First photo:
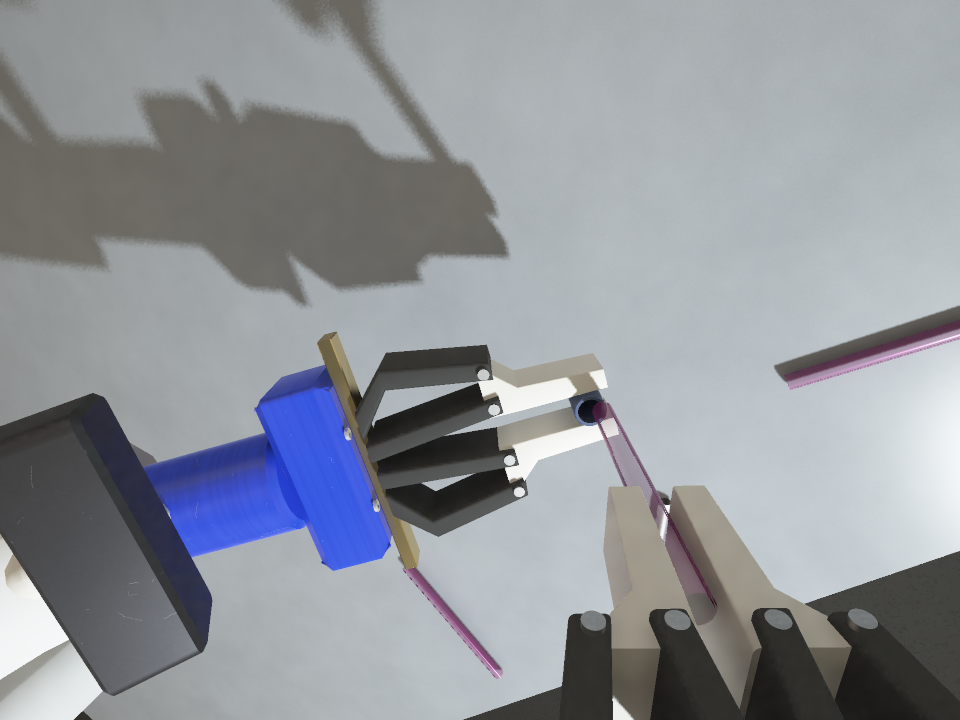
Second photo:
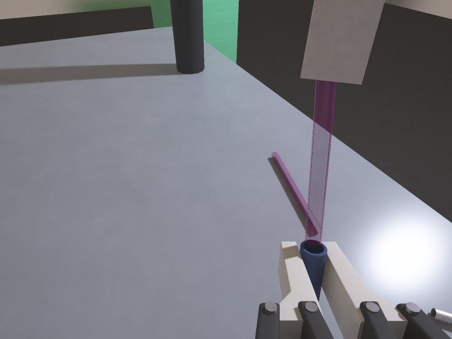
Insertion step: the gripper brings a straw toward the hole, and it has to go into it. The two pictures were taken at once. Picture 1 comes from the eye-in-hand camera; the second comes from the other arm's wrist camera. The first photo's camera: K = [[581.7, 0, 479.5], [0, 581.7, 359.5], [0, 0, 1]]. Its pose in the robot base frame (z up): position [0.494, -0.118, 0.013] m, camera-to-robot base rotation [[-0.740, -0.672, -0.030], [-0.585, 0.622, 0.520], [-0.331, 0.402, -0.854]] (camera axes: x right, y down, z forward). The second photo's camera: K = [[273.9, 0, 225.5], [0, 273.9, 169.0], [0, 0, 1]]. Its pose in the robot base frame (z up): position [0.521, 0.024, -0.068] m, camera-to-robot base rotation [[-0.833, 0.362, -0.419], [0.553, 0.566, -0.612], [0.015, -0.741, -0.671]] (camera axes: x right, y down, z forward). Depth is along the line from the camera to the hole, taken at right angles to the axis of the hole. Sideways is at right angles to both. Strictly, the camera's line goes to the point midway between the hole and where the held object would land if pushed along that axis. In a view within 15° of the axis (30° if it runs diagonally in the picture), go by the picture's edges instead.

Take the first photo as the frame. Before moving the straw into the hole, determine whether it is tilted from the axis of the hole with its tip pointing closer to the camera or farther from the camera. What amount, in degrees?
3 degrees farther
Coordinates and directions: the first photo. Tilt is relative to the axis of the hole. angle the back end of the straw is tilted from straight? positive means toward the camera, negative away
+3°
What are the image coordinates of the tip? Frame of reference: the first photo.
[602, 410]
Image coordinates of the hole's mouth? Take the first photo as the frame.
[590, 411]
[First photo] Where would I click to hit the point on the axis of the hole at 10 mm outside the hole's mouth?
[595, 422]
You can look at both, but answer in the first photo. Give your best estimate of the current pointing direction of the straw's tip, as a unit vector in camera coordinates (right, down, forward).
[0.03, -0.27, 0.96]
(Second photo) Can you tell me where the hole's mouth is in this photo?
[313, 247]
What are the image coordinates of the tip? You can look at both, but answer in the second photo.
[313, 241]
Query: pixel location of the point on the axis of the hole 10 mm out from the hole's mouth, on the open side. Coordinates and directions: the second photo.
[316, 230]
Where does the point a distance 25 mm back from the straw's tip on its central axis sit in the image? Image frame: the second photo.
[316, 197]
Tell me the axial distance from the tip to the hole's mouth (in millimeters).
0.4
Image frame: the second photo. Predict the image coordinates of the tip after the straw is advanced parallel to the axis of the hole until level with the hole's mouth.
[313, 241]
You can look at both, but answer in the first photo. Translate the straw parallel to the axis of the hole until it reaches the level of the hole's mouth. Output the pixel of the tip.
[602, 410]
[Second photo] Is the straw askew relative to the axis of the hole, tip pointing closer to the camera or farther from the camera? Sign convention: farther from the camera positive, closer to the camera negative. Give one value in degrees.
2
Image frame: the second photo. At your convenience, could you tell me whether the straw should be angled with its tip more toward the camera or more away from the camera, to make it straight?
Toward
